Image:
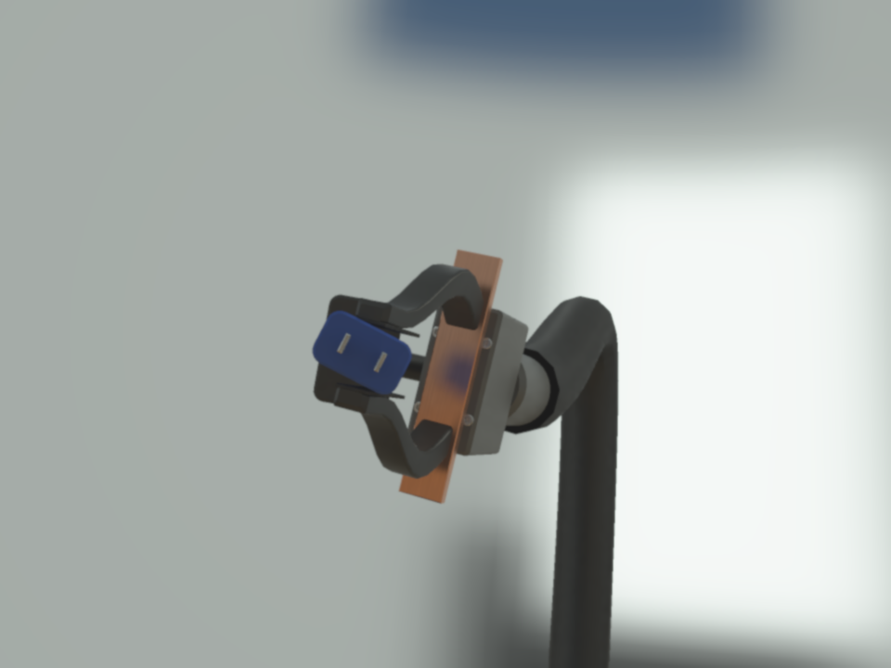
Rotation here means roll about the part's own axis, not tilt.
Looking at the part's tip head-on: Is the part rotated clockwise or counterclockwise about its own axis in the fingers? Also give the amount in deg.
clockwise, 14°
